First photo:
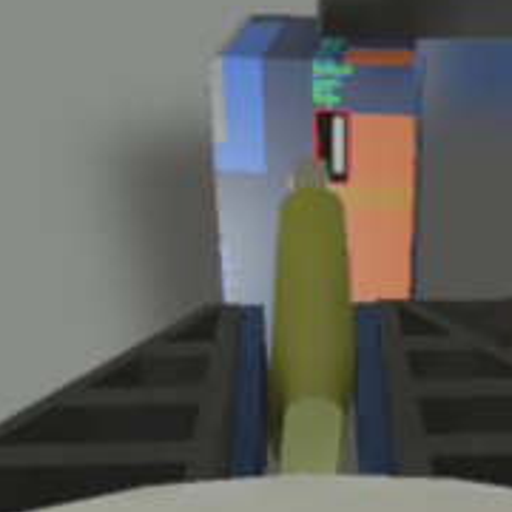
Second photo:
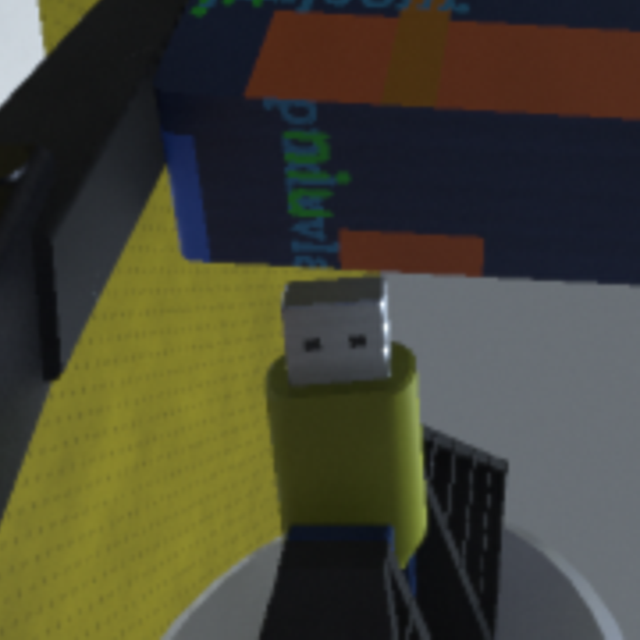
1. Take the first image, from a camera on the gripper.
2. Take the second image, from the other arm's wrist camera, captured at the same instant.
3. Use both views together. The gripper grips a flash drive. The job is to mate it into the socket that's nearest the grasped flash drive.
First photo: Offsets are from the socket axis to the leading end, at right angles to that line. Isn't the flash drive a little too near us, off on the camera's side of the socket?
Yes
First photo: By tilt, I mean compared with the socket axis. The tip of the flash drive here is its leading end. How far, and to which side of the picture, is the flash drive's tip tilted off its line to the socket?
11° to the left
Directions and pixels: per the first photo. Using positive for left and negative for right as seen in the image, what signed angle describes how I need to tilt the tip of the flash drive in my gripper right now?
-11°
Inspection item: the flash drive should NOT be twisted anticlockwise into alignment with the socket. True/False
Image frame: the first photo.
False
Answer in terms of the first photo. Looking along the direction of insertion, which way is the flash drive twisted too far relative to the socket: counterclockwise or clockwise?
clockwise
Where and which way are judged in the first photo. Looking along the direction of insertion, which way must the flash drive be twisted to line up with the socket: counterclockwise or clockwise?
counterclockwise
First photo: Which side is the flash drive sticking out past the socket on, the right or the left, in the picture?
left
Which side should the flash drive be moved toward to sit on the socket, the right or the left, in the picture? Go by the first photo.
right
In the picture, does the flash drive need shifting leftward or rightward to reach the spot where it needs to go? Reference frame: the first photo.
It needs shifting rightward.
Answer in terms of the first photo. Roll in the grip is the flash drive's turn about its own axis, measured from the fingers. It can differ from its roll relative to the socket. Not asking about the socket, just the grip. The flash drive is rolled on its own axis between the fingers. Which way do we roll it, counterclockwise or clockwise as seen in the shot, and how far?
Counterclockwise, 6°
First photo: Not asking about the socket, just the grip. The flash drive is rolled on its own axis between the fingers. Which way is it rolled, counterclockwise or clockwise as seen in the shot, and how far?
Clockwise, 6°
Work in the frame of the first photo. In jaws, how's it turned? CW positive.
+6°
